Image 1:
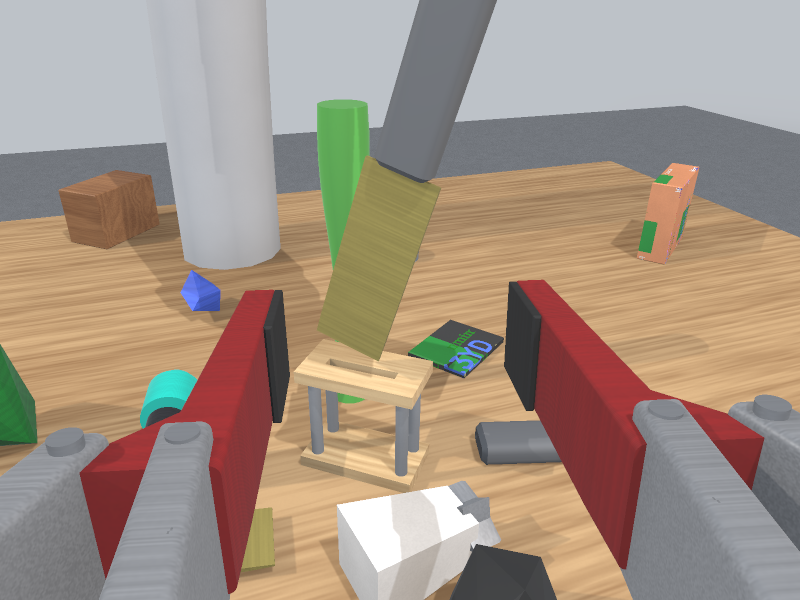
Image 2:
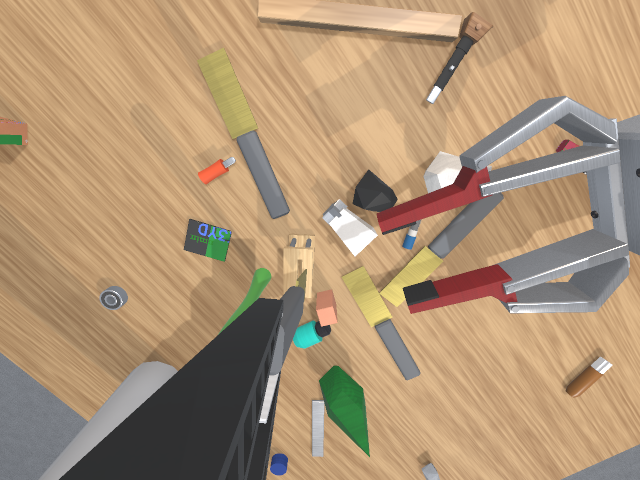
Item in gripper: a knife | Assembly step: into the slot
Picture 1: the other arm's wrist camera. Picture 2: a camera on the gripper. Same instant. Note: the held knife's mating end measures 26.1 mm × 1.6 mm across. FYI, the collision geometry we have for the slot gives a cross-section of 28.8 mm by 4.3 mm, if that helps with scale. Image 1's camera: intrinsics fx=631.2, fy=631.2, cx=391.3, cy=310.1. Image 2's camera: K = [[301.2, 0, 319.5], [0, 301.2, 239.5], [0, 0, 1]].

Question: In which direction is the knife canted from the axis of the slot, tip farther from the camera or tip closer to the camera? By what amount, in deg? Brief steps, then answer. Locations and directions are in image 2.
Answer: Tip at (305, 283)
50 mm back along its center line: (299, 295)
If it were straight, that would be at (300, 314)
The difference has a component of 17.4 px closer to the camera
At about 1.26 px/mm, that's 17.4 / 1.26 = 13.8 mm
Its rear end leans asin(13.8 / 50) = 16° that way, so its tip points farther from the camera
Answer: 16° farther

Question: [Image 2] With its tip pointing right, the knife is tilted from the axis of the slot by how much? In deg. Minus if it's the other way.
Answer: +4

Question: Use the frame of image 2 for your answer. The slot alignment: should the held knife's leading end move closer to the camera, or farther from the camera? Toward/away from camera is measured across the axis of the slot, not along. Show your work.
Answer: Image 2: tip at (305, 283), slot at (299, 274)
Image 1: tip at (347, 345), slot at (361, 368)
Let g be the gap along the axis, d the offset away from image 2's camera, and s the offset to the right in image 2
s ≈ 6.6 mm
In image 2 it looks 7.0 mm out along the axis: 0.41 g + 0.91 d - 0.03 s = 7.0
In image 1 it looks 8.6 mm out along the axis: 0.83 g + 0.29 d - 0.47 s = 8.6
Solving: g = 13.5 mm, d = 1.8 mm
Answer: Closer
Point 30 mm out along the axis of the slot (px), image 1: (360, 299)
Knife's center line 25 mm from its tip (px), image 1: (365, 289)
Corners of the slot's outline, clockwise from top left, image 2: (297, 259), (302, 259), (301, 288), (297, 288)
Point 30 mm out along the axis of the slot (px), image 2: (296, 289)
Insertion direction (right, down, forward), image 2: [0.02, -0.30, 0.95]
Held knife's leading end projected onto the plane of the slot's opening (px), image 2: (306, 277)
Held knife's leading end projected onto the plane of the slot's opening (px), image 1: (348, 375)

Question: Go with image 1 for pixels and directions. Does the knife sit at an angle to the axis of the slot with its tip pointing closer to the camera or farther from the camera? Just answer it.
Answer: Farther
